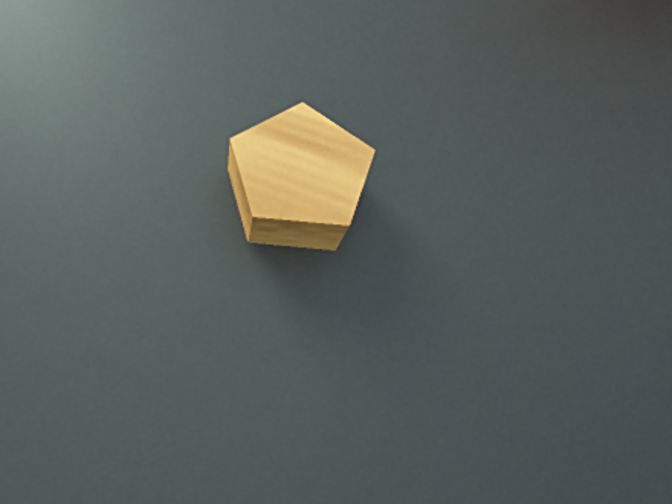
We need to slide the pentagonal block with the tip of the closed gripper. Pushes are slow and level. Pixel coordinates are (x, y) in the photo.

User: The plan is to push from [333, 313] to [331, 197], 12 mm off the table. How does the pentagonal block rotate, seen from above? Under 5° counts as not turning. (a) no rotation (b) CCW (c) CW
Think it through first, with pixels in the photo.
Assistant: In the photo, it goes mostly up.
The center of mass is at [296, 179]. Projected to the push's height, it's at [298, 175].
The push's line passes right of the center of mass.
Pushing up, right of the center of mass, turns it counterclockwise.
Answer: b
